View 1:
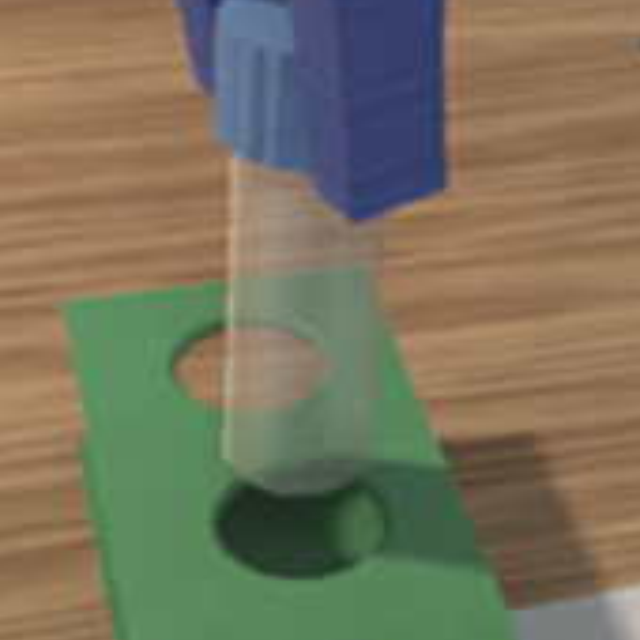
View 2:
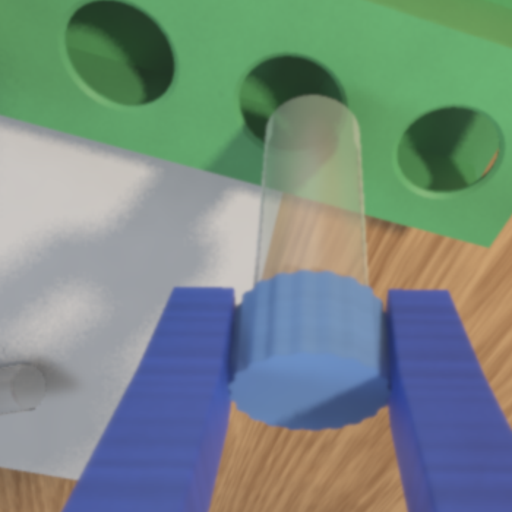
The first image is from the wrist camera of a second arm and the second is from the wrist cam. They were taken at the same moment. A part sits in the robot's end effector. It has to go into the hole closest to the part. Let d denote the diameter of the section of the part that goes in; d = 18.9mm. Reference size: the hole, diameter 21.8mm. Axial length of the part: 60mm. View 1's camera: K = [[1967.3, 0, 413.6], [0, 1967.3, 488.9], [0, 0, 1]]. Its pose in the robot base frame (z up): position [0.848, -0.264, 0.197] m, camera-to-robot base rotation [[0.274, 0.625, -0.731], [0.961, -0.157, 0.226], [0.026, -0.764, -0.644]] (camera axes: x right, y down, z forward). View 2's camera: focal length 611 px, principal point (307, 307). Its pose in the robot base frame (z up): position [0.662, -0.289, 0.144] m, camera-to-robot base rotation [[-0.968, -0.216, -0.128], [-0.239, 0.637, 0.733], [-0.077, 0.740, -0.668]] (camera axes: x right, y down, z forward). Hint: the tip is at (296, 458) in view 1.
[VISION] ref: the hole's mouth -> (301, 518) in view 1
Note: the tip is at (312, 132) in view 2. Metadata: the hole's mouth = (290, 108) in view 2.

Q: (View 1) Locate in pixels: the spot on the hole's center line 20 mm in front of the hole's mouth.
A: (300, 397)
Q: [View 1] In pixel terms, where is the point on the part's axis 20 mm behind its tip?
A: (303, 325)
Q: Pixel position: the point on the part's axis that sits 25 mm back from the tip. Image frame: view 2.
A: (311, 221)
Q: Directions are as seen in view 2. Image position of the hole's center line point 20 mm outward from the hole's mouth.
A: (280, 164)
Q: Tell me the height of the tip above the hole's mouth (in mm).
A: 5.7
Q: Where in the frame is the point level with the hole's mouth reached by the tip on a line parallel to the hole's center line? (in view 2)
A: (314, 117)
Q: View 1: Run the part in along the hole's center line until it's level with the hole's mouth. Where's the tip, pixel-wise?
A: (297, 492)
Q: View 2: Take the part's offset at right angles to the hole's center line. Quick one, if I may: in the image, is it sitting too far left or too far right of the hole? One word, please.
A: right
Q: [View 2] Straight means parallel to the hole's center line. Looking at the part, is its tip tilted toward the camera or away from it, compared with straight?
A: toward
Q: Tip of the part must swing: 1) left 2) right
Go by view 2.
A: 2
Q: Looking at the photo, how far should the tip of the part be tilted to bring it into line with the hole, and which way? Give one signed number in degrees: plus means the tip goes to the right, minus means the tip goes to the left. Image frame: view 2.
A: 4°
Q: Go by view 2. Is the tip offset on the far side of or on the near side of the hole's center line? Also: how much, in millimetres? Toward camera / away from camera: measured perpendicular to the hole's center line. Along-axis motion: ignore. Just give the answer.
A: 1.2 mm to the far side
